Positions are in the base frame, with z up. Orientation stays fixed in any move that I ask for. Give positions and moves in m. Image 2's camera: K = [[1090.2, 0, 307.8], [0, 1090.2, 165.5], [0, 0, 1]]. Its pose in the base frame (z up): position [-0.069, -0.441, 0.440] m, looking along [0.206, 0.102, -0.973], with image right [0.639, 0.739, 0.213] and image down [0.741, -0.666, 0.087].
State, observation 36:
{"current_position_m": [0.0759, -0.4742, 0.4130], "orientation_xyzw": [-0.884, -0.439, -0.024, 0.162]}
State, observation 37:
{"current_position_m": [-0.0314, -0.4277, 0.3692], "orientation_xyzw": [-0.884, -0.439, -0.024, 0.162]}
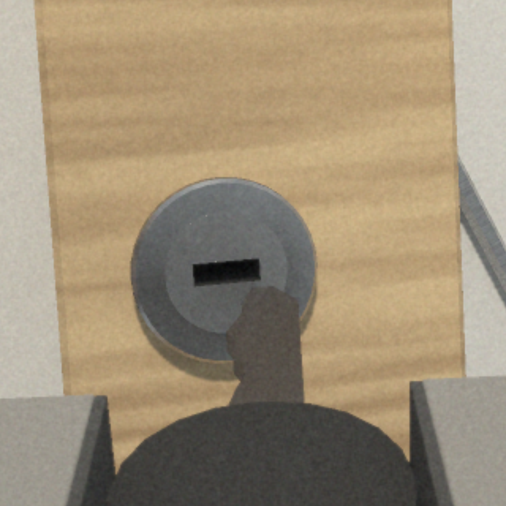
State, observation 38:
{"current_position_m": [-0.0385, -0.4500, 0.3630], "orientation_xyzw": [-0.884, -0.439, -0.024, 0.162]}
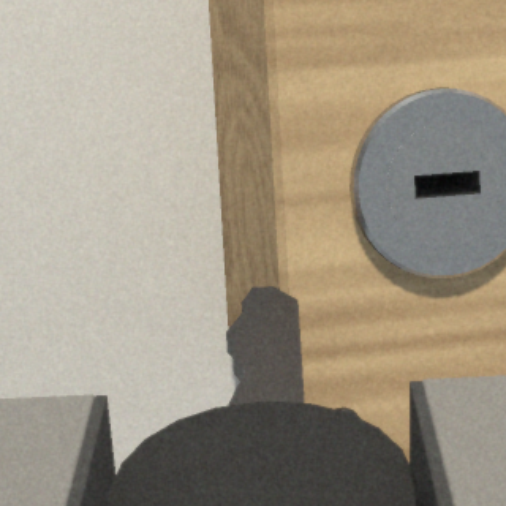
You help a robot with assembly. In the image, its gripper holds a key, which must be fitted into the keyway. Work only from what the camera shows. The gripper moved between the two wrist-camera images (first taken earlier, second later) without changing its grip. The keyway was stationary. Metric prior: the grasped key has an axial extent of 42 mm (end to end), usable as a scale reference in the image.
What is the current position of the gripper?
[-0.0385, -0.4500, 0.3630]

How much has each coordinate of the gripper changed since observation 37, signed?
[-0.0071, -0.0223, -0.0062]
